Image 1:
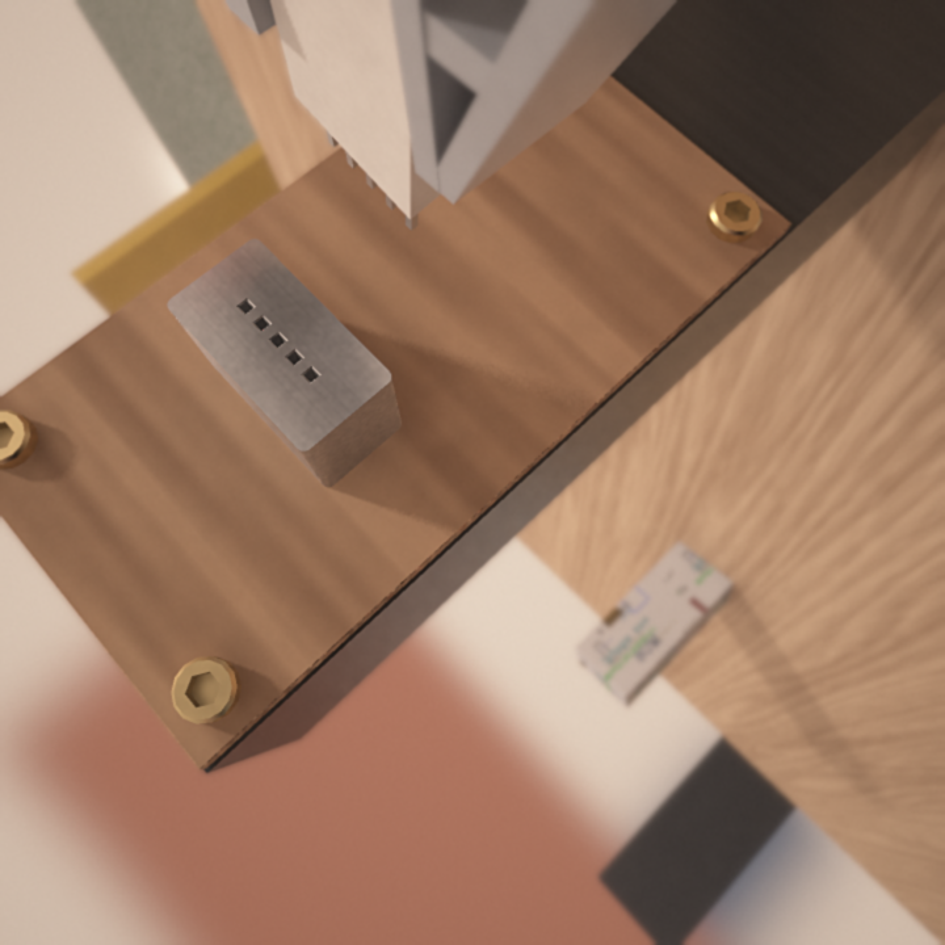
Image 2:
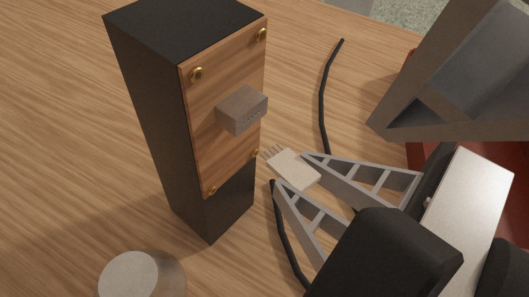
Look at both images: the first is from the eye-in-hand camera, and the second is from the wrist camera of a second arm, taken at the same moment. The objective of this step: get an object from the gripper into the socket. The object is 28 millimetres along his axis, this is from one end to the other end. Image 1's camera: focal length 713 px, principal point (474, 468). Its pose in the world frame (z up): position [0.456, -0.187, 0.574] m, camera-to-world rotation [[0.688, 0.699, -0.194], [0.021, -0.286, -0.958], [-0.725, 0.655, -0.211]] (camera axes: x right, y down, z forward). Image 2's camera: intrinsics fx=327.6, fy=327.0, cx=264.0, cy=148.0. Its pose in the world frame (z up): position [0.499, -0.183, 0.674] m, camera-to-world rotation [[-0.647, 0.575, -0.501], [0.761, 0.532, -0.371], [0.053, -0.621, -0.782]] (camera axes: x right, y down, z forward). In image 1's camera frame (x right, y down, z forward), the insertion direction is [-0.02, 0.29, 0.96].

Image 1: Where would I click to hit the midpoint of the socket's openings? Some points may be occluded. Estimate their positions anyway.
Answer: (278, 340)

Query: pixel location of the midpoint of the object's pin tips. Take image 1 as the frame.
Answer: (373, 183)

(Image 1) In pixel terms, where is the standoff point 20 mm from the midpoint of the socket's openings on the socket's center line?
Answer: (210, 213)

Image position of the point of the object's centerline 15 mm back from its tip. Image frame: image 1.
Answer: (361, 69)

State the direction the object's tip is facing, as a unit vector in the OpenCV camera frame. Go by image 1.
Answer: [-0.09, 0.12, 0.99]

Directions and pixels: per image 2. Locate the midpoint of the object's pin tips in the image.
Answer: (268, 148)

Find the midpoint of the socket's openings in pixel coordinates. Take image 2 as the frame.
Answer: (252, 117)

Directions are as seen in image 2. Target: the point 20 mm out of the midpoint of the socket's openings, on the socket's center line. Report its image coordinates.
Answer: (286, 139)

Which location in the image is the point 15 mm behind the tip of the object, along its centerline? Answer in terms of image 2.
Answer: (290, 167)

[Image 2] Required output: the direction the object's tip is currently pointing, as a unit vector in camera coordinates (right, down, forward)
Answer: [-0.65, -0.58, 0.50]

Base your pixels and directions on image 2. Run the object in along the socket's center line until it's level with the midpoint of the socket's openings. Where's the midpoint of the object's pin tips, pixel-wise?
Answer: (251, 137)

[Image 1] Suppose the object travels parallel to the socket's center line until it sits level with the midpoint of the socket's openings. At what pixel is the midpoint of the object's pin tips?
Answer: (385, 254)

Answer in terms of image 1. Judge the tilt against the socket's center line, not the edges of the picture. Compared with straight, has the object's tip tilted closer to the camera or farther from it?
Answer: Farther from the camera.

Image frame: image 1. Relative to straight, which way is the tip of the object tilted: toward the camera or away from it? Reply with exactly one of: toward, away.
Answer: away

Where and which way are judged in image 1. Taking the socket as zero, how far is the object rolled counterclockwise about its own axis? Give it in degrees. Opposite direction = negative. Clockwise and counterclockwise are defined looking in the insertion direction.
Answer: 0

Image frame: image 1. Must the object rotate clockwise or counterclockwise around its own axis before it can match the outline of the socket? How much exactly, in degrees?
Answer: 0°

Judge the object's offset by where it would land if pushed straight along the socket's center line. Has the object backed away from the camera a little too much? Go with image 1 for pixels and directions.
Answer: Yes

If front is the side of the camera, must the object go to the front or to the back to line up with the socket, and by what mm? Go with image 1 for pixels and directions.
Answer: To the front, 5.9 mm.
